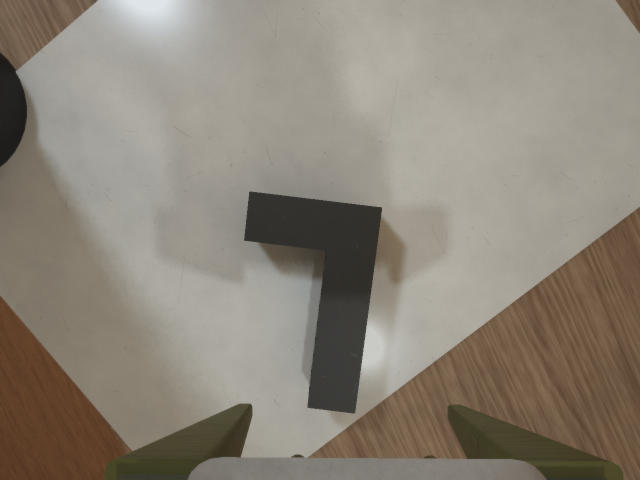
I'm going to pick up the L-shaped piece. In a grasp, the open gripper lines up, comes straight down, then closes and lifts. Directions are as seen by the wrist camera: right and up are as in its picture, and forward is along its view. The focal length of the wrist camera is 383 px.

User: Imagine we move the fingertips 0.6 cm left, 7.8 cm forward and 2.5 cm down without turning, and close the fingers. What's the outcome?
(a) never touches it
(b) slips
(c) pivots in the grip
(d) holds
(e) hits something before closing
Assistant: d

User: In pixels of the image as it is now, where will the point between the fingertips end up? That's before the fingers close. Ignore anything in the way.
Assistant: [330, 395]

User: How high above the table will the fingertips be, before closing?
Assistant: 1.6 cm
